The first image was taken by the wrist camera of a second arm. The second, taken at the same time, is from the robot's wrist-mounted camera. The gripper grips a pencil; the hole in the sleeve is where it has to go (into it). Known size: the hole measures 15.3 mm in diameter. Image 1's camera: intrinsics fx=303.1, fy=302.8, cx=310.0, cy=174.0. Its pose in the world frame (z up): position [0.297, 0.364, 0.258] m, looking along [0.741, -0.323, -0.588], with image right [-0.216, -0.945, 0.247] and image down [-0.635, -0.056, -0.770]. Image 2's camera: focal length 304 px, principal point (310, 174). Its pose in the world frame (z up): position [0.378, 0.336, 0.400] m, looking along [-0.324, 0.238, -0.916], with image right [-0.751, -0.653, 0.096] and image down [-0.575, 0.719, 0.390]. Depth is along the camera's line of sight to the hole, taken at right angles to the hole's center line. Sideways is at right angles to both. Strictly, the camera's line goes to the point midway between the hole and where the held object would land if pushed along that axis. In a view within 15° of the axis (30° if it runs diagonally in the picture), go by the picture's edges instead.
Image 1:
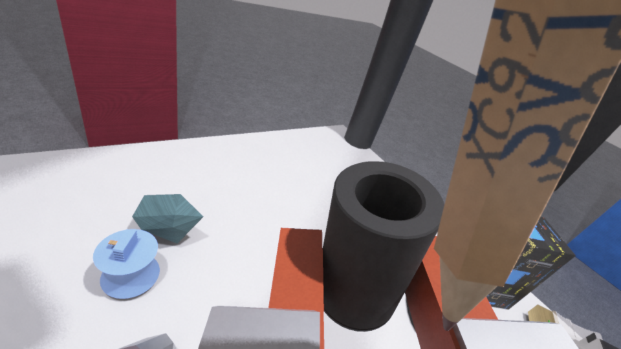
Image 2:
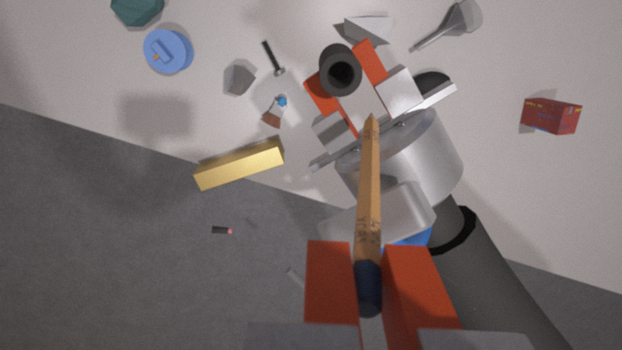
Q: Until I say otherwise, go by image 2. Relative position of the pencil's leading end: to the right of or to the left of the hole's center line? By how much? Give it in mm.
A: 7.9 mm right
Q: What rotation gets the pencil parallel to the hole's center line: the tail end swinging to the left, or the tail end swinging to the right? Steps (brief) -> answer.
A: Leading end at (371, 113)
50 mm back along its center line: (370, 153)
If it were straight, that would be at (387, 148)
The difference has a component of 18.4 px to the left
At about 2.17 px/mm, that's 18.4 / 2.17 = 8.5 mm
Its tail end leans asin(8.5 / 50) = 10° that way, so its leading end points to the right
Answer: Right
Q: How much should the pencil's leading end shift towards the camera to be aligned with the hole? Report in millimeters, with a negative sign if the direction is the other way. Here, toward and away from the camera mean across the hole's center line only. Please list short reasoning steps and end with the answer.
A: Image 2: leading end at (371, 113), hole at (340, 75)
Image 1: leading end at (446, 327), hole at (388, 193)
Let g be the gap along the axis, d the offset away from image 2's camera, and s the offset to the right in image 2
s ≈ 7.9 mm
In image 2 it looks 27.2 mm out along the axis: 0.22 g + 0.97 d - 0.09 s = 27.2
In image 1 it looks -16.5 mm out along the axis: 0.77 g - 0.62 d + 0.15 s = -16.5
Solving: g = 0.2 mm, d = 28.7 mm
Answer: 28.7
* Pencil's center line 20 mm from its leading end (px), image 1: (480, 238)
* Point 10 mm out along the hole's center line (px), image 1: (401, 158)
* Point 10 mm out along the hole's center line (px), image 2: (342, 79)
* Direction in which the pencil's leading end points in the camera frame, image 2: [0.18, -0.54, 0.82]
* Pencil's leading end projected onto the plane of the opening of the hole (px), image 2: (371, 113)
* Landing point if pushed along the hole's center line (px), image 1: (445, 328)
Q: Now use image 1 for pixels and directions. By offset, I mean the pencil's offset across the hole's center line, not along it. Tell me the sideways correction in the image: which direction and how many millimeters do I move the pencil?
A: Left, 18.5 mm
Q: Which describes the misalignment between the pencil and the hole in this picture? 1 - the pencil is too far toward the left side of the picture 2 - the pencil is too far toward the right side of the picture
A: 2
